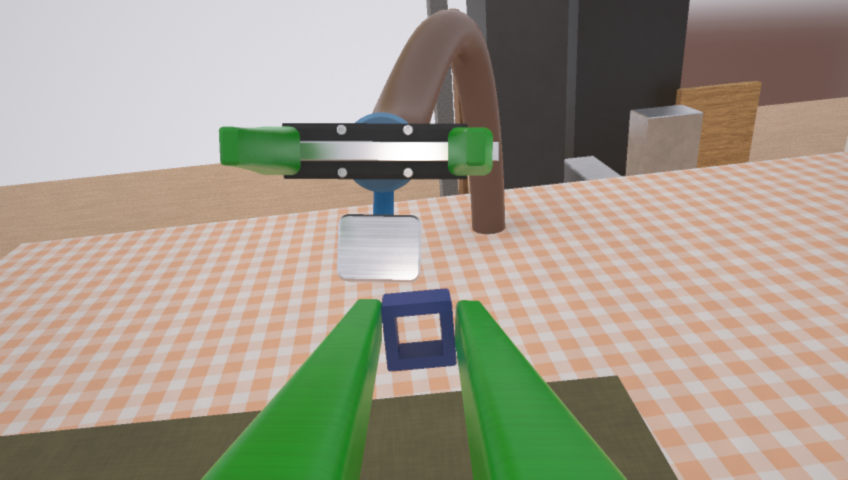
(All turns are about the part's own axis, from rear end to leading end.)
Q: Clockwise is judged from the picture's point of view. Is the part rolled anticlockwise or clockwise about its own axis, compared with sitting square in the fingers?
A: Anticlockwise
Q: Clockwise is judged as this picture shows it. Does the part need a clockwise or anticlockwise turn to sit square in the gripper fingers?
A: Clockwise
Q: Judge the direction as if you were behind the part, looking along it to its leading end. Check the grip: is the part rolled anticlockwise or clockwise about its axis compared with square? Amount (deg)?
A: Anticlockwise, 5.8 degrees
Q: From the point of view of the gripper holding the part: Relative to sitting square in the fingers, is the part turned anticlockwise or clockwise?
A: Anticlockwise
